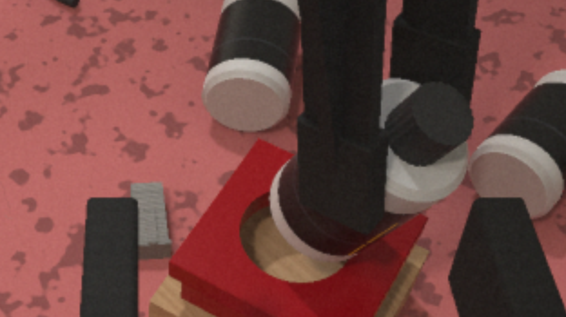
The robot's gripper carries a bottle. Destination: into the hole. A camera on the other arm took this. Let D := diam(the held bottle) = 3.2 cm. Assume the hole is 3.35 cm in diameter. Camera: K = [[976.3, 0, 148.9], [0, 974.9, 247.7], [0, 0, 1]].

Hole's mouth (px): (296, 233)
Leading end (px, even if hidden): (319, 210)
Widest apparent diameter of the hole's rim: 115 px
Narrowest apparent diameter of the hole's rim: 93 px
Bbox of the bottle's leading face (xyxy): [273, 164, 363, 257]
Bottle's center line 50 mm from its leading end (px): (414, 135)
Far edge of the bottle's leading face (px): (332, 169)
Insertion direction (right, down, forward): [-0.01, 0.55, 0.84]
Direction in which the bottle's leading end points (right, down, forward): [-0.29, 0.32, 0.90]
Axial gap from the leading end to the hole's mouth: 12.6 mm
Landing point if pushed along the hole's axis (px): (312, 235)

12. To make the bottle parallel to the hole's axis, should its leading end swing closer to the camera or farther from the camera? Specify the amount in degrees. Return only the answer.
Closer, 8.5°

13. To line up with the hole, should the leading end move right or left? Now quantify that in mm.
Left, 4.7 mm

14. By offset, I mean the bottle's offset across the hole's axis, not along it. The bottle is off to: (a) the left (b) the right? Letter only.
b

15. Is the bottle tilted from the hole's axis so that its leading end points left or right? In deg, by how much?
Left, 19.6°
